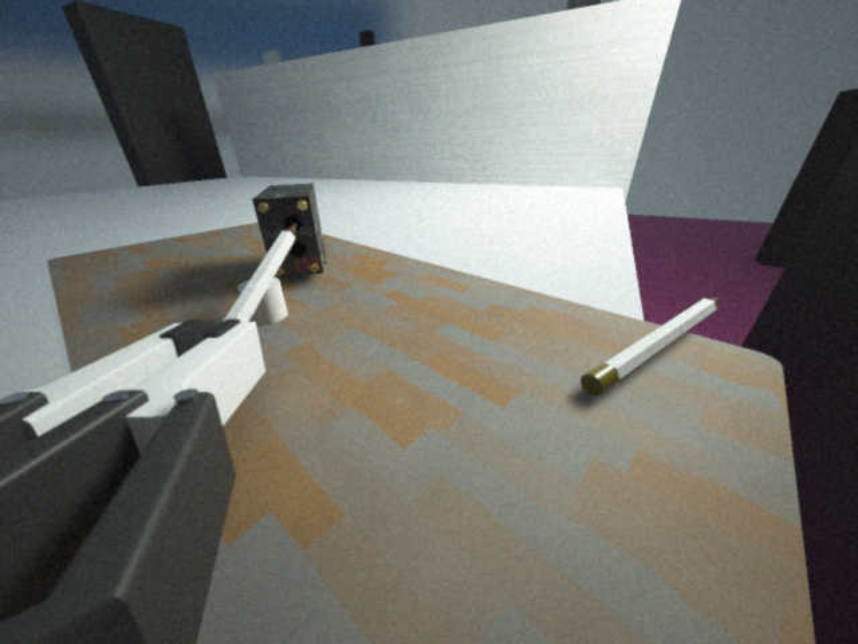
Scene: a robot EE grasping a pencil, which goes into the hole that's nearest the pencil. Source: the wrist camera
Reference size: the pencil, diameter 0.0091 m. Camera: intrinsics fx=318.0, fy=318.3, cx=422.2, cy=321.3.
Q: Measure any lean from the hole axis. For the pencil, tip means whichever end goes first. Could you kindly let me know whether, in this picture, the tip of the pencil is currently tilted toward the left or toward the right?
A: The tip is tilted toward the right.
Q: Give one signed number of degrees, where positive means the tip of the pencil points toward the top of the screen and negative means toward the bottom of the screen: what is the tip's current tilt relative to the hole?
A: 13
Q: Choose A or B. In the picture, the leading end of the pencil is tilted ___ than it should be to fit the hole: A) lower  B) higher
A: B
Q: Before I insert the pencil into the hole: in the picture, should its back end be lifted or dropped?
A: Lifted
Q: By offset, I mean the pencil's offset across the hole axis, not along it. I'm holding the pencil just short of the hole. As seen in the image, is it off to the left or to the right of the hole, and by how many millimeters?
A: To the right, 2 mm
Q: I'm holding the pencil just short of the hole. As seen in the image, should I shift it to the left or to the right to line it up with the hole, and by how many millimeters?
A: To the left, 2 mm
